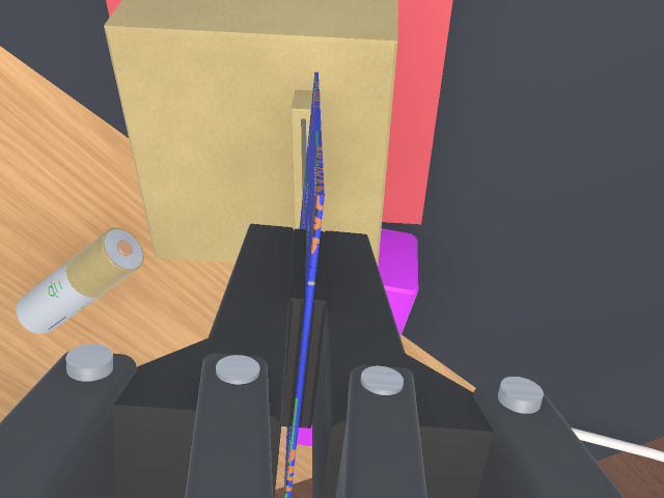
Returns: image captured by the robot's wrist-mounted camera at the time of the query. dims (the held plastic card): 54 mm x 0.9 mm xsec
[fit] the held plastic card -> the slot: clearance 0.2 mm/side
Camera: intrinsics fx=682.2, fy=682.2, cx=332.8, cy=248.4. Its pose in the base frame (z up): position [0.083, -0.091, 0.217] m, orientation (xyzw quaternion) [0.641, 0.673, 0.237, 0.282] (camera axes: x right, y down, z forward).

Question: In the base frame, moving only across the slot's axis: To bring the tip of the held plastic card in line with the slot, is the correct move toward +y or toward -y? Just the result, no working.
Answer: -y

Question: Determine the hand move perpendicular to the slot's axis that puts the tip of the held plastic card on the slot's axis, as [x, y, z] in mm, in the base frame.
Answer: [19.0, -2.1, 0.0]

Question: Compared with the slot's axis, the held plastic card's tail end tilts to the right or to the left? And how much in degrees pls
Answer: Right, 3°

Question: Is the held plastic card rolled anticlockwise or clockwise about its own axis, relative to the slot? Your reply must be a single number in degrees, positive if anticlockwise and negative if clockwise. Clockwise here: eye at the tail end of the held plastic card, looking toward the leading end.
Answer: -5

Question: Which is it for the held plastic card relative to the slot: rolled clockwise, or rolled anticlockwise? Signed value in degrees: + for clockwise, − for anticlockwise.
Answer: 5

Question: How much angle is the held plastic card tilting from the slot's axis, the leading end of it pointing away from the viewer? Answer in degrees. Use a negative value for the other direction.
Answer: 19

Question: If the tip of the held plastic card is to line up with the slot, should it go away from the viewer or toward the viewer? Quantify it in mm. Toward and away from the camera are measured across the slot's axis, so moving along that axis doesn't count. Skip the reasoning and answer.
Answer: Away, 19.2 mm

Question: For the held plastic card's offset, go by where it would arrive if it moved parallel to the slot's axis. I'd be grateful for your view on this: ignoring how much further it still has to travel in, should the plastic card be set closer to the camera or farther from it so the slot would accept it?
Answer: farther

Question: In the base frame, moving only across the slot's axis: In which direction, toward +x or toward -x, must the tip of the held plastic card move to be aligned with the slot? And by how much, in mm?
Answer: +x, 19.0 mm
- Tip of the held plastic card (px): [305, 179]
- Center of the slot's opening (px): [304, 200]
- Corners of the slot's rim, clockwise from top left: [301, 122], [306, 122], [307, 265], [303, 264]
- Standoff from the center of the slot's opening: 15.3 mm
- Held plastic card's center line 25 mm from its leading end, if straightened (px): [294, 247]
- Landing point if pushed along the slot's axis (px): [311, 145]
